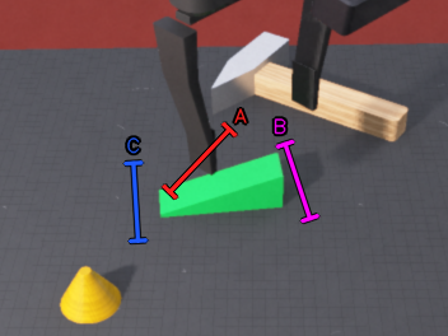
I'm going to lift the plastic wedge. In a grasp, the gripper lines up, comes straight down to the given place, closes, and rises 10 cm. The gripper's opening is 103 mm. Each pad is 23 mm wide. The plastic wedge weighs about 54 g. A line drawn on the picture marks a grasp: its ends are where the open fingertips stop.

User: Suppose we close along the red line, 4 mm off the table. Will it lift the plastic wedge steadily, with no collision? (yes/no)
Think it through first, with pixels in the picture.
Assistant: Open fingertips: (169, 191) and (229, 129)
Way in: a finger hits the plastic wedge at (180, 191).
Answer: no
